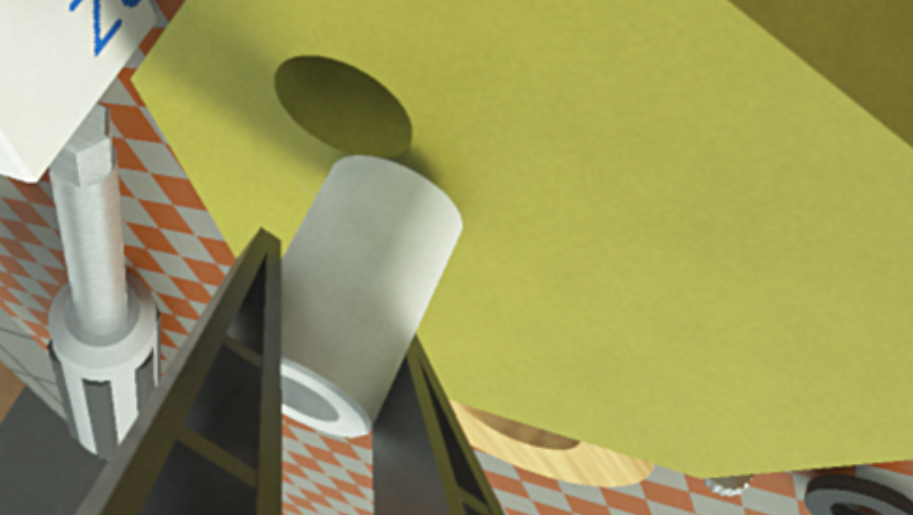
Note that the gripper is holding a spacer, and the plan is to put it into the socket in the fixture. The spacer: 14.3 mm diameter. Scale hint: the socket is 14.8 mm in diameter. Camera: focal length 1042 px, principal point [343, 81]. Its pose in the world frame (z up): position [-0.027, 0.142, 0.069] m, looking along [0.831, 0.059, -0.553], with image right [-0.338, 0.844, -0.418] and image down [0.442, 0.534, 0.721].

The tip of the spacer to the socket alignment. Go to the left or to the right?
Left
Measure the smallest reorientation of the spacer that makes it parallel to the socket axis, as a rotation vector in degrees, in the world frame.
[0, -2, 0]
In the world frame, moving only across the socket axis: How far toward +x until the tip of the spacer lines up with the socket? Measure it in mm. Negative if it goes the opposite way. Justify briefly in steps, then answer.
Move to the right ≈ -8.8 mm, along [-0.14, 0.99, 0.00]
Move further from the camera ≈ -6.8 mm, along [0.99, 0.14, 0.00]
x: -8.8 × -0.14 + -6.8 × 0.99 = -5.5 mm
=> -5.5
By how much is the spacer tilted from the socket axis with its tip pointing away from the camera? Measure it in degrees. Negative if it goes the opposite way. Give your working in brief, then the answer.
If it were straight, the spacer would be seen about 61° from end-on
It's seen about 62° from end-on
Its back end leans 62 - 61 = 1° further from the camera, so its tip points nearer to the camera
=> -1
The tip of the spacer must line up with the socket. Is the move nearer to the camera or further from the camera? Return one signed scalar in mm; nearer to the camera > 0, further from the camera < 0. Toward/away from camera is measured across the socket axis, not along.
6.8
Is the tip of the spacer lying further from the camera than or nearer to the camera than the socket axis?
Further
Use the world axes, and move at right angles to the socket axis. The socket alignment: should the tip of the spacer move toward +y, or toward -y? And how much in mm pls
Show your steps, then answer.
Move to the right ≈ -8.8 mm, along [-0.14, 0.99, 0.00]
Move further from the camera ≈ -6.8 mm, along [0.99, 0.14, 0.00]
y: -8.8 × 0.99 + -6.8 × 0.14 = -9.7 mm
=> 9.7 mm -y
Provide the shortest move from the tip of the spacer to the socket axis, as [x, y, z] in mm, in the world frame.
[-5.6, -9.7, 0.0]
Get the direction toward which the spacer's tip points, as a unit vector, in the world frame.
[-0.03, 0.00, -1.00]
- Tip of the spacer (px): [395, 201]
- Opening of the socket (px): [342, 109]
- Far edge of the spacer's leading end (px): [378, 228]
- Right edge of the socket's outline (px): [409, 145]
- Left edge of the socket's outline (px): [275, 73]
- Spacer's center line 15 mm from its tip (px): [330, 330]
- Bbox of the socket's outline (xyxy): [274, 55, 412, 158]
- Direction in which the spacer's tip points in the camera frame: [0.43, -0.73, 0.53]
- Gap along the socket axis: 2.4 mm
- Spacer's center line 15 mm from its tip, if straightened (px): [331, 329]
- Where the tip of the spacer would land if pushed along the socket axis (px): [404, 183]
